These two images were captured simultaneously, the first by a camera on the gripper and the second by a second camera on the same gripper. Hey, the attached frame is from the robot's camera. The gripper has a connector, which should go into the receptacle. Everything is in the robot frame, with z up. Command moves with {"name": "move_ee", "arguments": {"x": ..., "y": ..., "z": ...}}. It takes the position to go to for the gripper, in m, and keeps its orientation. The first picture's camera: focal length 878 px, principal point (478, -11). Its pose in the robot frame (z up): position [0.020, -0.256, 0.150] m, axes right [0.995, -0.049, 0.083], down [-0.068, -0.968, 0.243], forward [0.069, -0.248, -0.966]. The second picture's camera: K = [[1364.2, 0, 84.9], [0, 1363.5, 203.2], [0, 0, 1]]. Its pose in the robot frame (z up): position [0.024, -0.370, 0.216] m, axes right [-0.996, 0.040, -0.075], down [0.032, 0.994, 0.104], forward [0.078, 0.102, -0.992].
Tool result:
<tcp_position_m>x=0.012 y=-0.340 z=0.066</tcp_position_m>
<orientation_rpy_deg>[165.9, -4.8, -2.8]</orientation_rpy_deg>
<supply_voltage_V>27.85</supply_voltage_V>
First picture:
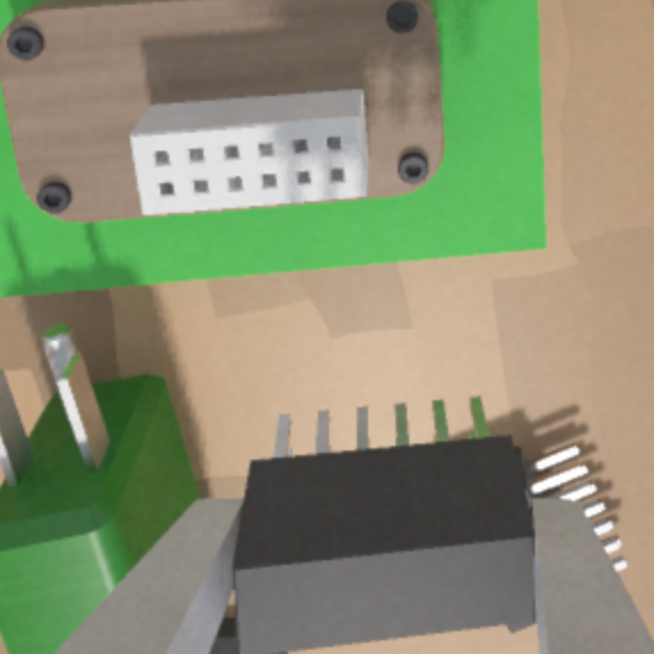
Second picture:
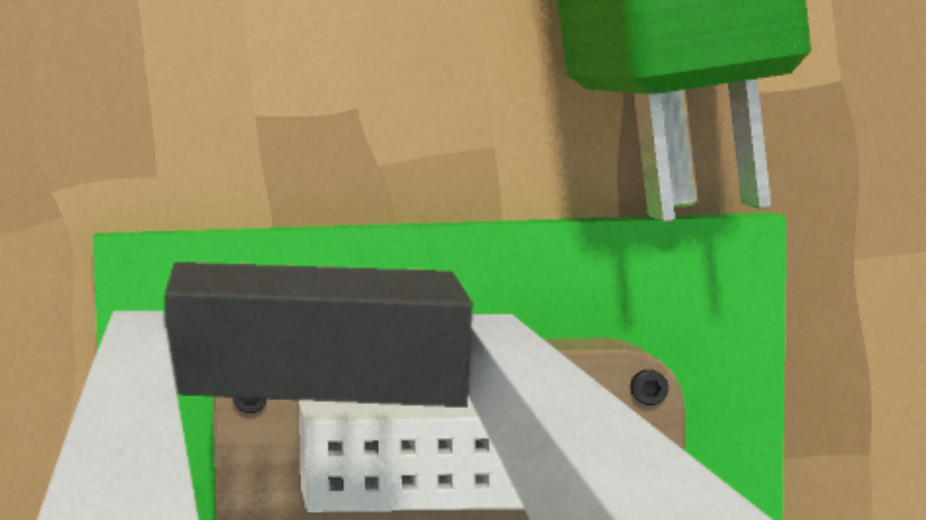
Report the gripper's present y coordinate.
-0.340

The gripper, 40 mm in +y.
{"name": "move_ee", "arguments": {"x": 0.012, "y": -0.300, "z": 0.066}}
